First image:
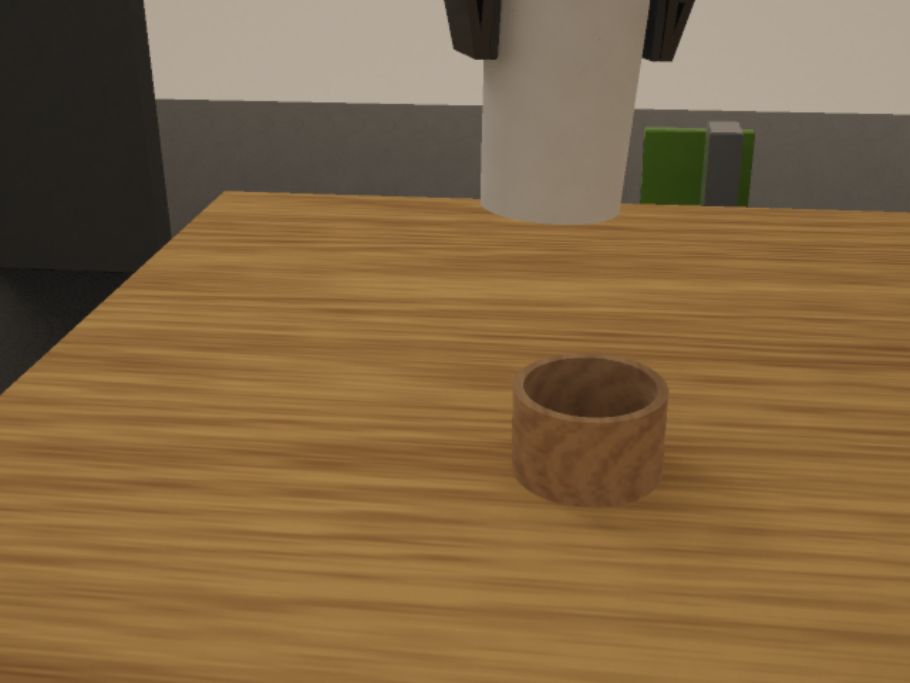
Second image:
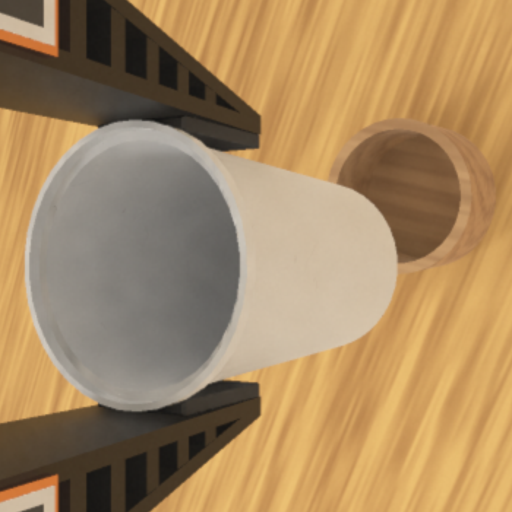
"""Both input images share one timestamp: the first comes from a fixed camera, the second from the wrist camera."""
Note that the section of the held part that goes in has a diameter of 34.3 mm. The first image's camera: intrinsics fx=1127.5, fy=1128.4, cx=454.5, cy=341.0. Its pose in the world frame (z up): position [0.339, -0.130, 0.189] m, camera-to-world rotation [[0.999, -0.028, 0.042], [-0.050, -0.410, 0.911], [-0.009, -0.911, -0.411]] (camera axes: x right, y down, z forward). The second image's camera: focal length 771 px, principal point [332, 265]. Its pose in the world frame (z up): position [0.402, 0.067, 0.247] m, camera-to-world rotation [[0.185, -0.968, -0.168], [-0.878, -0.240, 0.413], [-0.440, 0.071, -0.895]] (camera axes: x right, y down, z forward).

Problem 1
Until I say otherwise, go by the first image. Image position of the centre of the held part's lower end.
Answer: [549, 205]

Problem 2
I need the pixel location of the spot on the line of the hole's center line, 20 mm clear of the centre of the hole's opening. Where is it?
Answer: [593, 318]

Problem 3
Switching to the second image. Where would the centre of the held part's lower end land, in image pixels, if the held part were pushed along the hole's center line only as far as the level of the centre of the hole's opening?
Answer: [411, 251]

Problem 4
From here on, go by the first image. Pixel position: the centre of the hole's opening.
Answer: [590, 386]

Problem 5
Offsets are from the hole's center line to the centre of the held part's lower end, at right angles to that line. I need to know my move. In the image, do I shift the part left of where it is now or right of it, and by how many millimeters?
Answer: Right of it, 12.2 mm

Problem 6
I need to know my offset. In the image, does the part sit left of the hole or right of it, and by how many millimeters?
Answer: Left of it, 12.2 mm

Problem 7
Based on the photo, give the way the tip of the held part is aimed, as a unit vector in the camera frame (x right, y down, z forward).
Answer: [-0.05, 0.93, 0.37]

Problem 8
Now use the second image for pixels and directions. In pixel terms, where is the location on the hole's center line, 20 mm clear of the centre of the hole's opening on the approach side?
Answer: [366, 196]

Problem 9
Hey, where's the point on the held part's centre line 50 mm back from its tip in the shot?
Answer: [162, 265]

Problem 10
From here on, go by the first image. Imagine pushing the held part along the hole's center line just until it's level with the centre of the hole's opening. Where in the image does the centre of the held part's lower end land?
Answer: [544, 400]

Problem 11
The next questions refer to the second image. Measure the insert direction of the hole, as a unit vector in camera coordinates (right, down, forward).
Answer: [0.44, -0.07, 0.89]

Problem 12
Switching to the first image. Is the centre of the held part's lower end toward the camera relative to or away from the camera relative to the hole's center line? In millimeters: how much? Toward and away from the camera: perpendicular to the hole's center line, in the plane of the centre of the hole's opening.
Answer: toward, 9.8 mm

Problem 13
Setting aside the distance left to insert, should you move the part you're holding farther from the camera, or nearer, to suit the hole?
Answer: Farther

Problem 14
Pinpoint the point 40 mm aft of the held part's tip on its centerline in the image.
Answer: [563, 39]

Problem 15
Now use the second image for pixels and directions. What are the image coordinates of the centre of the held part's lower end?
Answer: [321, 265]

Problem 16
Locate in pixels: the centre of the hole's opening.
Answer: [395, 196]

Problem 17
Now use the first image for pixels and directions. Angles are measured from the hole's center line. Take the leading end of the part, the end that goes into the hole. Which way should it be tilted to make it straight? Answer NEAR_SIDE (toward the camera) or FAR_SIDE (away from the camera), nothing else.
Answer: FAR_SIDE

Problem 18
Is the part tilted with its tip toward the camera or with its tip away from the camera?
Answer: It's tilted 3.1° with its tip toward the camera.

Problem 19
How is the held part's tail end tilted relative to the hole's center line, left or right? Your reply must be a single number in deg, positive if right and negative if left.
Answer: 3.1

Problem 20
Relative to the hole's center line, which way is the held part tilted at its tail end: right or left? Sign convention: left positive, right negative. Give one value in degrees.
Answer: -3.1

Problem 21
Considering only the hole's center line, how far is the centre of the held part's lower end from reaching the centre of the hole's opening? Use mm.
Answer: 54.0 mm

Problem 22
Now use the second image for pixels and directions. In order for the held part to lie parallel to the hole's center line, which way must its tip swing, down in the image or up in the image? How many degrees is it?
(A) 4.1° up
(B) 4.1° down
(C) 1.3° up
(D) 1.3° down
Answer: A
